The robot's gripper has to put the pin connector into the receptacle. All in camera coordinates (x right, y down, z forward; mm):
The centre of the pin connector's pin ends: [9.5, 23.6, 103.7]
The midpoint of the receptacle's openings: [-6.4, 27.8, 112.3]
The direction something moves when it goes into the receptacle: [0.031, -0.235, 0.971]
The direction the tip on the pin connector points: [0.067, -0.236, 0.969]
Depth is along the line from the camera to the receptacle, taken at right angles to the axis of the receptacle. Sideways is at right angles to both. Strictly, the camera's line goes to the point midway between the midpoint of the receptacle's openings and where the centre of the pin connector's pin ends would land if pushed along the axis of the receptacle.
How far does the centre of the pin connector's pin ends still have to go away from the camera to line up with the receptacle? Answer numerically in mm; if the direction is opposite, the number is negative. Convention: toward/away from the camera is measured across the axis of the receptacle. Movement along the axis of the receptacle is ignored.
6.6
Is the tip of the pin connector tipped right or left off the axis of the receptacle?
right
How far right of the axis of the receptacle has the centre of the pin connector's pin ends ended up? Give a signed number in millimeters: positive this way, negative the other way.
16.0
